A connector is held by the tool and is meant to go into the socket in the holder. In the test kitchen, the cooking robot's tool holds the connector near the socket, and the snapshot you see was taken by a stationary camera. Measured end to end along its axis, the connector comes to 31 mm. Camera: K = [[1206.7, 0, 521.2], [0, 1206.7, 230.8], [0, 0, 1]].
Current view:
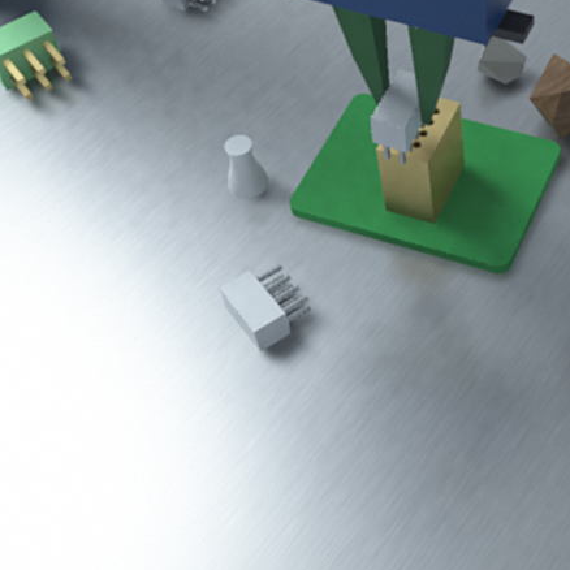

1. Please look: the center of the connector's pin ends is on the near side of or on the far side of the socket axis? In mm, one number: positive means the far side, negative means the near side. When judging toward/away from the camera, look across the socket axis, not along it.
-16.3

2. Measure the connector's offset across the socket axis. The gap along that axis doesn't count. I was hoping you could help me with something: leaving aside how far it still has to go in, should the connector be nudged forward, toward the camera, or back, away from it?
back

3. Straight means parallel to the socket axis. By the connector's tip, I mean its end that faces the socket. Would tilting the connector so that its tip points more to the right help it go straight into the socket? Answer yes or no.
yes

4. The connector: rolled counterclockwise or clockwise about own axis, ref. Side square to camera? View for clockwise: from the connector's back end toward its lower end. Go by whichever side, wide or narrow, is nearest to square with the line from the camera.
Clockwise

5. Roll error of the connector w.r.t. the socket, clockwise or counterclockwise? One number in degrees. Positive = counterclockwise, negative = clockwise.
-0.5

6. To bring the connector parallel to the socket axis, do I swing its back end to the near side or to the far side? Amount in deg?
Far side, 4.3°

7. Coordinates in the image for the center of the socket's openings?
x=419, y=125

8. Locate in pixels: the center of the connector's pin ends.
x=405, y=141

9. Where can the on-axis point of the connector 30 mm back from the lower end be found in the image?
x=402, y=100

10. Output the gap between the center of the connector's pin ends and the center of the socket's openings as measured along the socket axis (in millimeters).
7.3 mm

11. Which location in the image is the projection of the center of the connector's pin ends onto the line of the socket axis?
x=417, y=115
